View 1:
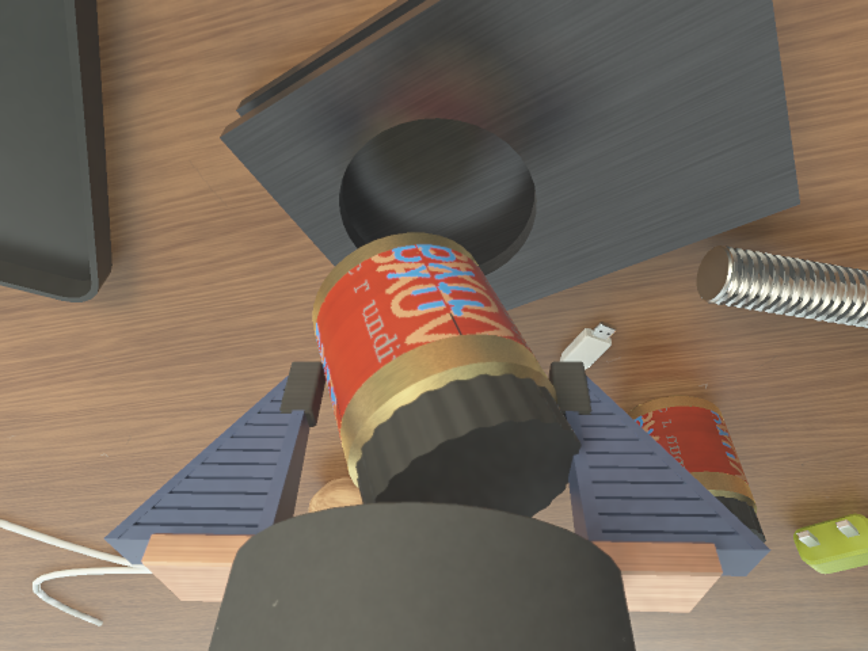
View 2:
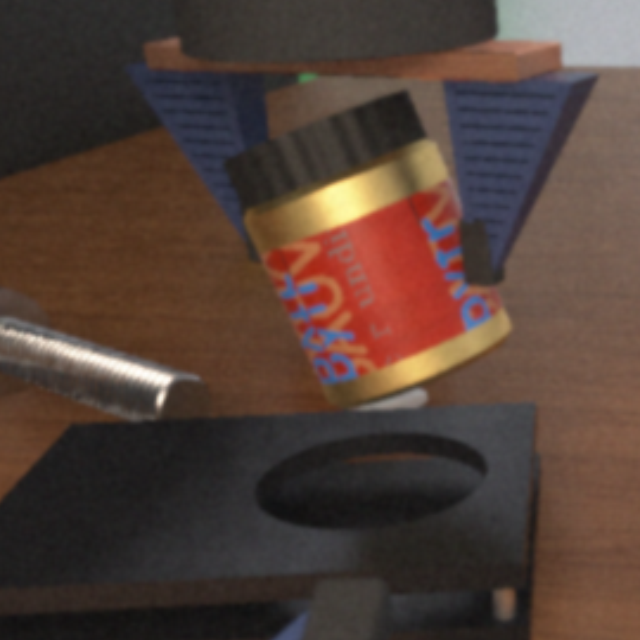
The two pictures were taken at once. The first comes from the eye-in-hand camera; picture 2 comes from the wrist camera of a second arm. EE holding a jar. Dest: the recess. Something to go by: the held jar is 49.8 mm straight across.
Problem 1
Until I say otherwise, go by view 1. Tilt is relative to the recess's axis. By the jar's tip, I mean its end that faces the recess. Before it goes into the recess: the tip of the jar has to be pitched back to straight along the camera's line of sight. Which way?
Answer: Toward the lens

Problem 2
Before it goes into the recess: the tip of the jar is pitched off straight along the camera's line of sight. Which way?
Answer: Away from the lens

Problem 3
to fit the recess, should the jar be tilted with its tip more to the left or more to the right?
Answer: right

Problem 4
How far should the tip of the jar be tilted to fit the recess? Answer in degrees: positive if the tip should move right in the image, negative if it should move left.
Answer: +20°

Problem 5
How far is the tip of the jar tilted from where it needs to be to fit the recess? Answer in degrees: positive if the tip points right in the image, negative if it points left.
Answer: -20°

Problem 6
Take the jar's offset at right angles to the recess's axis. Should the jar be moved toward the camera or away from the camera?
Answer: toward the camera

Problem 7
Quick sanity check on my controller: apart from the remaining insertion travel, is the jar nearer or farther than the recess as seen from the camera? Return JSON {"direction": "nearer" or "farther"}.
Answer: {"direction": "farther"}

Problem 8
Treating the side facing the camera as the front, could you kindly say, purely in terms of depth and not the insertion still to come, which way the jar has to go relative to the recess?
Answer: Toward the front

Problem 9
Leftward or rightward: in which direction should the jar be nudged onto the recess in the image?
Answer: Rightward
